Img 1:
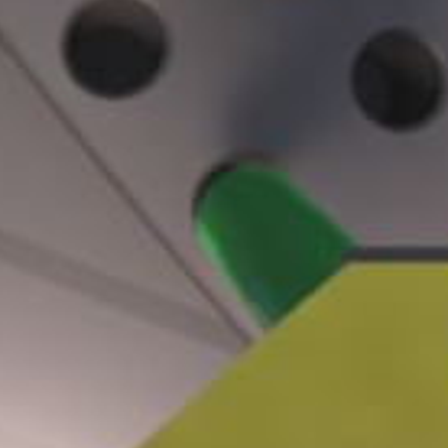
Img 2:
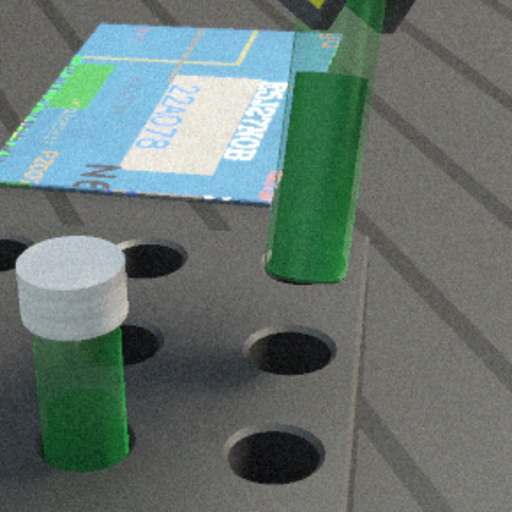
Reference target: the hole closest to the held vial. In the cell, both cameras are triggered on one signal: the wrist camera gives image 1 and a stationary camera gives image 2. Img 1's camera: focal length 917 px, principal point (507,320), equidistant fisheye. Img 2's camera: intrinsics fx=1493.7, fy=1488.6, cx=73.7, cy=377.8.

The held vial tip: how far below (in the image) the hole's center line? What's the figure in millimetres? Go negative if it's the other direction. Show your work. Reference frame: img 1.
Leading end at (247,214), hole at (246,207)
Gap along the axis ≈ 23.0 mm
Pushed straight in, it lands at (228,211)
Its miss has a component of 3.3 px toward the bottom of the picture
Scale that way ≈ 4.76 px/mm
Offset = 3.3 / 4.76 = 0.7 mm
Final answer: 0.7

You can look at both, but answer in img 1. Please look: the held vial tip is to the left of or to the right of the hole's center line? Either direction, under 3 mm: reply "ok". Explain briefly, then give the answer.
Leading end at (247,214), hole at (246,207)
Gap along the axis ≈ 23.0 mm
Pushed straight in, it lands at (228,211)
Its miss has a component of 18.3 px to the left
Scale that way ≈ 4.64 px/mm
Offset = 18.3 / 4.64 = 3.9 mm
Final answer: Left

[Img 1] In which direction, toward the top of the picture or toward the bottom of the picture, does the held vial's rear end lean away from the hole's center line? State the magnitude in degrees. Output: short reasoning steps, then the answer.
Leading end at (247,214)
30 mm back along its center line: (304,279)
If it were straight, that would be at (280,218)
The difference has a component of 62.8 px toward the bottom of the picture
At about 6.38 px/mm, that's 62.8 / 6.38 = 9.8 mm
Its rear end leans asin(9.8 / 30) = 19° that way, so its leading end points toward the top of the picture
Final answer: Down, 19°

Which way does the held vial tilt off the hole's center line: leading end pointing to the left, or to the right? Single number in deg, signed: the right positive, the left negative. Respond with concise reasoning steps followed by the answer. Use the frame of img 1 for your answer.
Leading end at (247,214)
30 mm back along its center line: (304,279)
If it were straight, that would be at (280,218)
The difference has a component of 24.7 px to the right
At about 6.19 px/mm, that's 24.7 / 6.19 = 4.0 mm
Its rear end leans asin(4.0 / 30) = 8° that way, so its leading end points to the left
Final answer: -8
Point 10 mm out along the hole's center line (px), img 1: (255,208)
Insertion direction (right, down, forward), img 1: [-0.44, -0.13, 0.89]
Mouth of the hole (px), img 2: (289,349)
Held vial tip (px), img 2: (303,276)
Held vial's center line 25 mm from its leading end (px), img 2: (317,175)
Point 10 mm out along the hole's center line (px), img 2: (289,316)
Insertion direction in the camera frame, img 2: [0.07, 0.83, 0.56]
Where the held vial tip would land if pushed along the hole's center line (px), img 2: (302,354)
